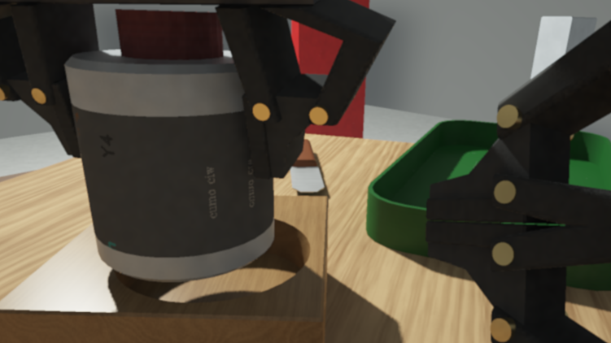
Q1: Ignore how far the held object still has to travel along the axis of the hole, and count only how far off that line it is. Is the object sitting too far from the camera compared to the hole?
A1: No
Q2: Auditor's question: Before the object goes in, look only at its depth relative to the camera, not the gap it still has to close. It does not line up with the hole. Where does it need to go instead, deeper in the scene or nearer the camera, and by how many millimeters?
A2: Deeper in the scene, 1.7 mm
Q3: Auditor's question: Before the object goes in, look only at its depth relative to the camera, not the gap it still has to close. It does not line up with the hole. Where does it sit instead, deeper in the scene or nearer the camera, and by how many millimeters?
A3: Nearer the camera, 1.7 mm
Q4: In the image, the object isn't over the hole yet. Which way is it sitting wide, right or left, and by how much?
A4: Left, 8.3 mm
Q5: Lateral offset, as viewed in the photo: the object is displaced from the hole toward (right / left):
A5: Left
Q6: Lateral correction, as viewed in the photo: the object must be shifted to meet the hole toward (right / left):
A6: Right
